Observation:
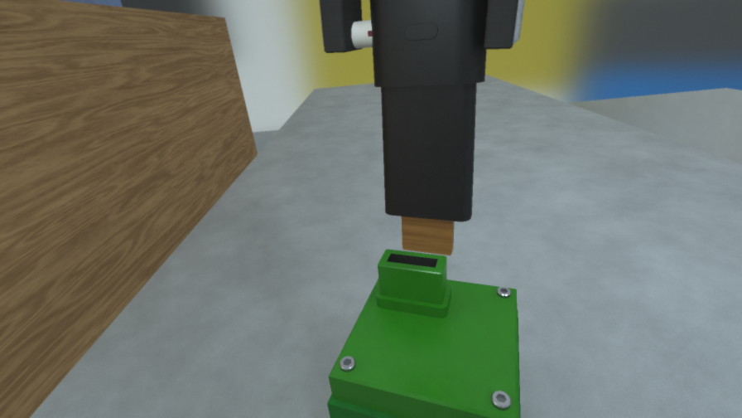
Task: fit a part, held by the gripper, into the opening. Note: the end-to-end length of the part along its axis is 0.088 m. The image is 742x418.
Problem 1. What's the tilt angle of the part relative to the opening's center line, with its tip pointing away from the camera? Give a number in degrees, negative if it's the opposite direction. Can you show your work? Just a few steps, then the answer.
If it were straight, the part would be seen about 56° from end-on
It's seen about 61° from end-on
Its top leans 61 - 56 = 5° further from the camera, so its tip points nearer to the camera
Final answer: -5
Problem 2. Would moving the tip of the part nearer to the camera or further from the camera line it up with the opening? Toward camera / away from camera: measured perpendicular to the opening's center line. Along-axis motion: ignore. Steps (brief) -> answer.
Tip at (427, 250), opening at (412, 260)
Gap along the axis ≈ 13.9 mm
Pushed straight in, it lands at (428, 280)
Its miss has a component of 20.8 px nearer to the camera
Scale that way ≈ 1.52 px/mm
Offset = 20.8 / 1.52 = 13.7 mm
Final answer: Further
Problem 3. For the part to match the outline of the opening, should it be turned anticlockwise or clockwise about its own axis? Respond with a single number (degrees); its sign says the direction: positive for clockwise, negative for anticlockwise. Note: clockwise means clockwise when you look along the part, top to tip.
-1
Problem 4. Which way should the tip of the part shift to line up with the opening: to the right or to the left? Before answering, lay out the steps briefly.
Tip at (427, 250), opening at (412, 260)
Gap along the axis ≈ 13.9 mm
Pushed straight in, it lands at (428, 280)
Its miss has a component of 15.3 px to the right
Scale that way ≈ 2.52 px/mm
Offset = 15.3 / 2.52 = 6.1 mm
Final answer: Left
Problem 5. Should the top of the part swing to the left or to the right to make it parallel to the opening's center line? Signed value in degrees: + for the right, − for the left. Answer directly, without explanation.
-1
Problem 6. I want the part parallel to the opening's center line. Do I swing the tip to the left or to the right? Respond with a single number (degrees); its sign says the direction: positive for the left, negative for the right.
-1
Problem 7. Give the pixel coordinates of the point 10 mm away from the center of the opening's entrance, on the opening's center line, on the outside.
(411, 239)
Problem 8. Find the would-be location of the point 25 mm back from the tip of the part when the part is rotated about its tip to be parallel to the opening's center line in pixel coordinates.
(426, 187)
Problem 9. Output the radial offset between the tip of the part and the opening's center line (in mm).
15.0
